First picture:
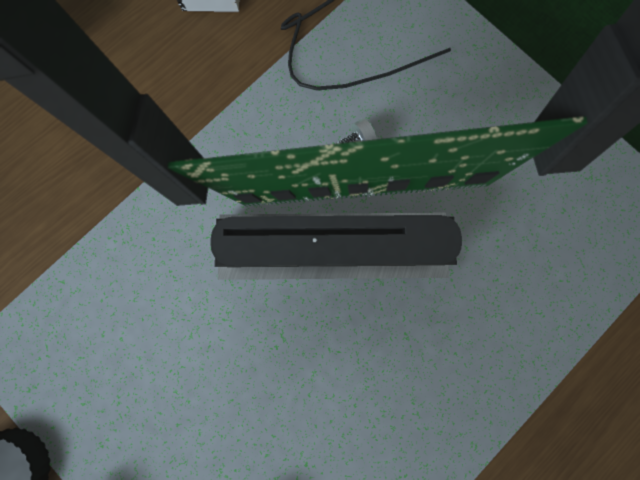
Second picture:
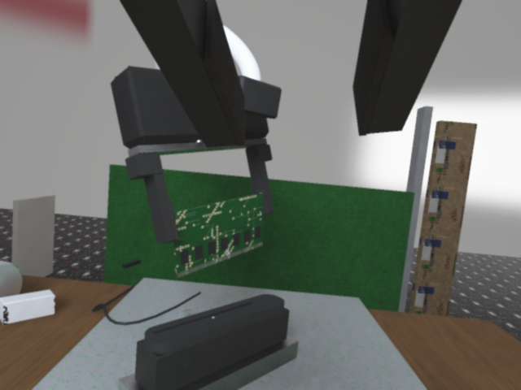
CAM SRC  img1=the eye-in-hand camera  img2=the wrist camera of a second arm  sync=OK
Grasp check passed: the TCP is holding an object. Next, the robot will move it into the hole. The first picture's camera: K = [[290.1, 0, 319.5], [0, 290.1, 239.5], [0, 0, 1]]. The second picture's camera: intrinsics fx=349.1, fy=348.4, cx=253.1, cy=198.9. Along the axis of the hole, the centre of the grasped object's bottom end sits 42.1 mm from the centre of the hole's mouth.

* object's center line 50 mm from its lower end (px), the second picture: [223, 204]
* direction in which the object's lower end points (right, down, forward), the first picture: [0.15, 0.08, 0.99]
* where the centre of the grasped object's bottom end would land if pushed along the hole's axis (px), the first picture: [349, 214]
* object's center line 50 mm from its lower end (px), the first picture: [356, 147]
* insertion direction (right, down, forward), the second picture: [-0.09, 0.99, 0.10]
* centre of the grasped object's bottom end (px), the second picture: [224, 259]
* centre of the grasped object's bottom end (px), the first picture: [359, 195]
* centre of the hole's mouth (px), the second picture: [209, 315]
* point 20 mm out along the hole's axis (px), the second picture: [211, 292]
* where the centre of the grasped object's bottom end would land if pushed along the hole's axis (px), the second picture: [220, 306]
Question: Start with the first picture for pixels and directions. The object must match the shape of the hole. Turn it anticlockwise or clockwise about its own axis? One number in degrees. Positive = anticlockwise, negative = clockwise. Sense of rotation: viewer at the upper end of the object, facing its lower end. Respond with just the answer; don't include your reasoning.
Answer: -2
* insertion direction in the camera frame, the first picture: [0.00, 0.10, 0.99]
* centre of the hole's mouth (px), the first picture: [314, 231]
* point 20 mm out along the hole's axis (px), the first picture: [313, 225]
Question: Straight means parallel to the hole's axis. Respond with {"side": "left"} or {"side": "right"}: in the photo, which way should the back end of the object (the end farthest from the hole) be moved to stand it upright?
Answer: {"side": "right"}
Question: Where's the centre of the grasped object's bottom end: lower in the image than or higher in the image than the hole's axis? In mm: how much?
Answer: higher, 9.6 mm
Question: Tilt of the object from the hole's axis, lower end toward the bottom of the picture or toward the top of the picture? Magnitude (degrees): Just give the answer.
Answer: up, 1°
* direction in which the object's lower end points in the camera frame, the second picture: [0.00, 0.98, 0.22]
